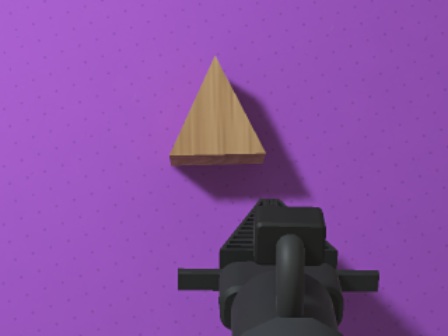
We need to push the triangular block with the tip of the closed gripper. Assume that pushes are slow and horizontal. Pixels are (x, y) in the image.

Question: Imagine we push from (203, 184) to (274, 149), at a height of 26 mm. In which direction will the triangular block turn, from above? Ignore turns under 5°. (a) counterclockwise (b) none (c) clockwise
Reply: a
